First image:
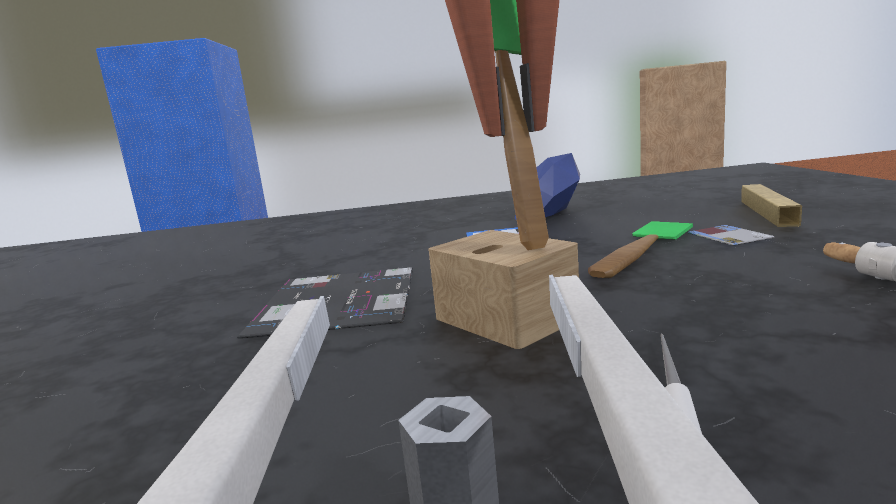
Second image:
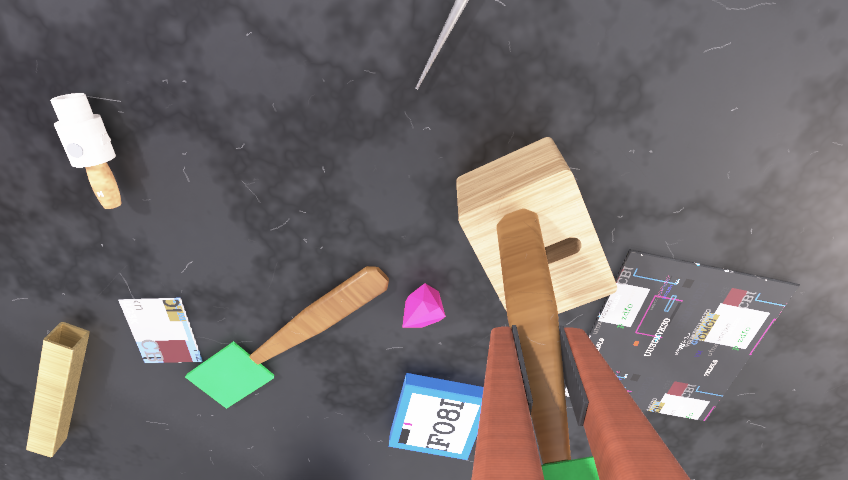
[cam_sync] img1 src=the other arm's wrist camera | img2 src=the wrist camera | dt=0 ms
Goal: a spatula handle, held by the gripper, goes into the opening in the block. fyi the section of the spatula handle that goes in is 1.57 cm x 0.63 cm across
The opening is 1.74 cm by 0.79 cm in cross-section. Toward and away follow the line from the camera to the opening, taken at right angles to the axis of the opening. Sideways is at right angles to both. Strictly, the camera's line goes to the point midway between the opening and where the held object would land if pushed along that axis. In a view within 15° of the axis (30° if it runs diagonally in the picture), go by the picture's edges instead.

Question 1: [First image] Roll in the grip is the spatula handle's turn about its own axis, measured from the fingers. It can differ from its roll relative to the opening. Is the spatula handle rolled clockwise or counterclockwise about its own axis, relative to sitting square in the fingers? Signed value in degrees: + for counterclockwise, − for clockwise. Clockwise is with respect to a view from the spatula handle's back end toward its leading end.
+27
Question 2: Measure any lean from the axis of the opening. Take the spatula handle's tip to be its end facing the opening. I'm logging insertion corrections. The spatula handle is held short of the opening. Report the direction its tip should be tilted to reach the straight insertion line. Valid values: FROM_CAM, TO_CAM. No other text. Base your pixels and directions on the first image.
FROM_CAM
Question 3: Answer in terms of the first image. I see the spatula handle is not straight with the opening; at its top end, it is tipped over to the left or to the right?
It is tipped to the left.
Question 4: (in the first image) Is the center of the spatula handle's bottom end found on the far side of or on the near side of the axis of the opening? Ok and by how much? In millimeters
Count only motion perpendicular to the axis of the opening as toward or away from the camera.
near side, 9.4 mm
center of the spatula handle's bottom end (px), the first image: (536, 248)
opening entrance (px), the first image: (487, 249)
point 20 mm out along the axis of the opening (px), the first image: (484, 207)
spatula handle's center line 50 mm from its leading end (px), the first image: (517, 140)
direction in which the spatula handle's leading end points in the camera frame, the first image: [0.17, 0.99, -0.02]
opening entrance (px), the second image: (559, 250)
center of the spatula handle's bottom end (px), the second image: (515, 214)
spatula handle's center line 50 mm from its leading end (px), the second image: (534, 326)
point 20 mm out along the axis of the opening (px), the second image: (570, 279)
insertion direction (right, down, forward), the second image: [0.03, -0.49, 0.87]
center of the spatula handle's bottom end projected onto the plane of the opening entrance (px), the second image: (515, 213)
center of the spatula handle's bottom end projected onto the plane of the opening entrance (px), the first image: (536, 251)
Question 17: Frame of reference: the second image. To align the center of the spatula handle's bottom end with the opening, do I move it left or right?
right
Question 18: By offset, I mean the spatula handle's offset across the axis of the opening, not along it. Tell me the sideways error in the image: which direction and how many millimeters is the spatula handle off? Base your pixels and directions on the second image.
Left, 10.9 mm
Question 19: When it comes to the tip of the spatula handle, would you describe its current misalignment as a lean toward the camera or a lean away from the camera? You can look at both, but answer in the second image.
Toward
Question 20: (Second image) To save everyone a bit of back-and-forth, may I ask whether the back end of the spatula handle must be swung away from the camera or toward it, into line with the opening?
Toward
